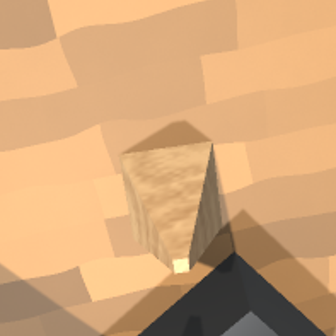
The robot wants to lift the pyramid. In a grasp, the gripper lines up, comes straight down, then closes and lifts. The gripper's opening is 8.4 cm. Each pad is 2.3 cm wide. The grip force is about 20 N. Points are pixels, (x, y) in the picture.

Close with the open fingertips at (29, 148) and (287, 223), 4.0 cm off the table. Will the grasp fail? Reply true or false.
true
